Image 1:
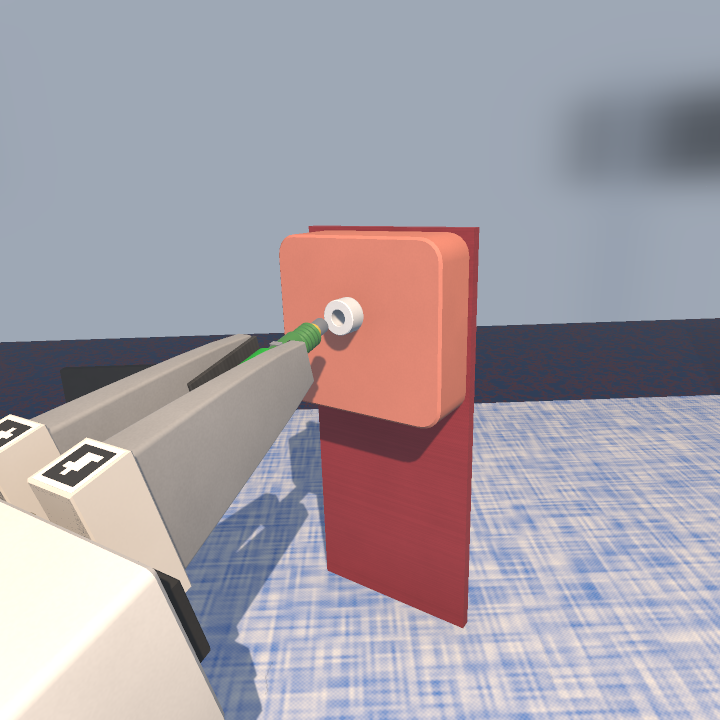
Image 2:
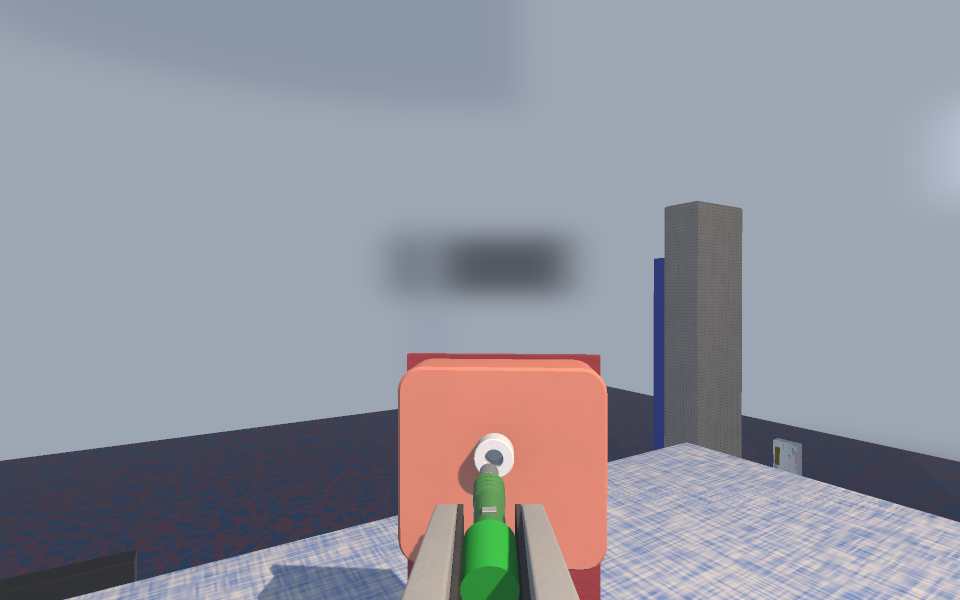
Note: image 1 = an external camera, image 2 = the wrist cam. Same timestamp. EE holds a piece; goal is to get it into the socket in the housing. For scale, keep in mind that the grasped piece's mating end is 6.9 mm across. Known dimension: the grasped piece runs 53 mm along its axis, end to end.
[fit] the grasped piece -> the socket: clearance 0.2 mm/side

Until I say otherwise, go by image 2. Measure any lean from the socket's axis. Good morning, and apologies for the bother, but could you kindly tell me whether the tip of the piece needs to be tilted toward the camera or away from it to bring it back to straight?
Away
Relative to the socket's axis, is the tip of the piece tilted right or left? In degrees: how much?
left, 5 degrees
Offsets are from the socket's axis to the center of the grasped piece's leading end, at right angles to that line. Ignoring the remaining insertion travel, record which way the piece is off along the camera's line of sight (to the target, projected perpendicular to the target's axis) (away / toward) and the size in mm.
Away, 1.3 mm
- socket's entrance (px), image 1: x=337, y=318
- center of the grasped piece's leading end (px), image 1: x=321, y=324
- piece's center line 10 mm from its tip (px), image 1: x=308, y=335
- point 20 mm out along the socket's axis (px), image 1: x=308, y=327
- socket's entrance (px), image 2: x=493, y=459
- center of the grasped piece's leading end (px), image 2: x=488, y=471
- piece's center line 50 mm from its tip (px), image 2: x=489, y=581
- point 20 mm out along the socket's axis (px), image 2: x=491, y=478
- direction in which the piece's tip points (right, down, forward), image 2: [0.01, -0.25, 0.97]
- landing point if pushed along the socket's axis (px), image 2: x=490, y=462
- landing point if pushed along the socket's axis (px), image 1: x=335, y=320
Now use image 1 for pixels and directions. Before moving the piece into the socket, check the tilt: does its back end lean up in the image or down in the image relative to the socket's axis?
down
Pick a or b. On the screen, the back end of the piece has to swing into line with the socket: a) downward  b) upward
b
